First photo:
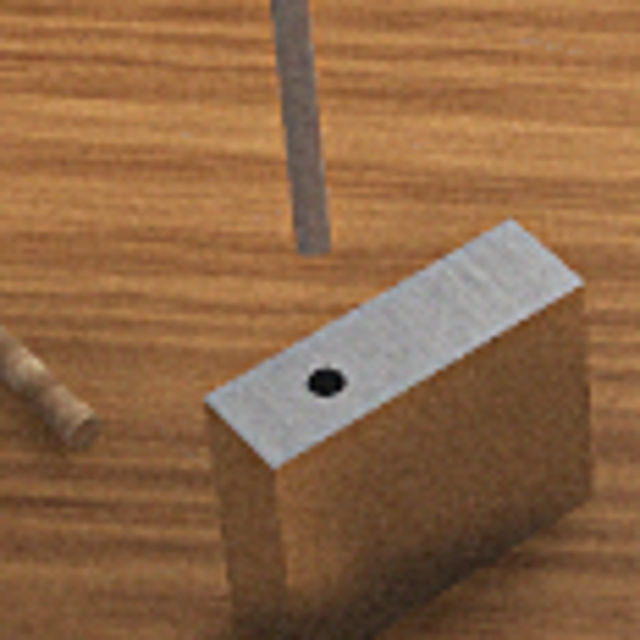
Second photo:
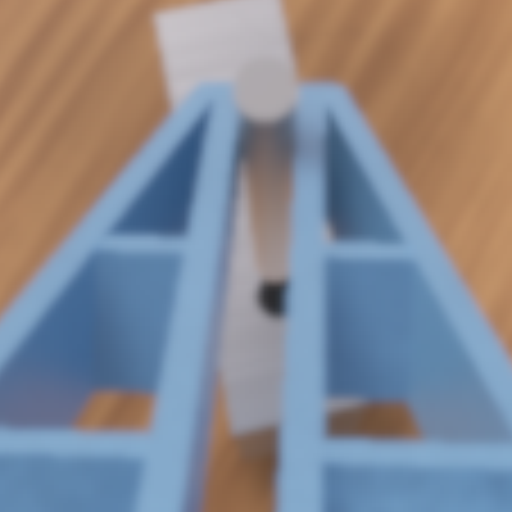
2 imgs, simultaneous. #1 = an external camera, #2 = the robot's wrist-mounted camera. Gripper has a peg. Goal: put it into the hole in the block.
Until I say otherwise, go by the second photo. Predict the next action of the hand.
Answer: It's lined up and straight, so slide it straight in.
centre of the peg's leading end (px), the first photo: (313, 244)
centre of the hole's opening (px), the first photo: (326, 382)
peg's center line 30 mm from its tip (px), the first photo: (295, 63)
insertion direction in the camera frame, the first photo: [0.01, 0.78, 0.62]
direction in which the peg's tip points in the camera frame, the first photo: [0.01, 0.78, 0.62]
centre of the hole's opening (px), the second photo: (277, 295)
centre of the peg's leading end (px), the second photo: (275, 258)
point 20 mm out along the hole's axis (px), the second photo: (275, 267)
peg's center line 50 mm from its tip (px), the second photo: (268, 150)
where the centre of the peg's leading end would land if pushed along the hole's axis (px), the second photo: (277, 294)
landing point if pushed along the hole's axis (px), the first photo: (327, 381)
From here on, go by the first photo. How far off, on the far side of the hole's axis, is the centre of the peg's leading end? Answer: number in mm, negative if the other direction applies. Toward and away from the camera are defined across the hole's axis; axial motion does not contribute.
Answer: 0
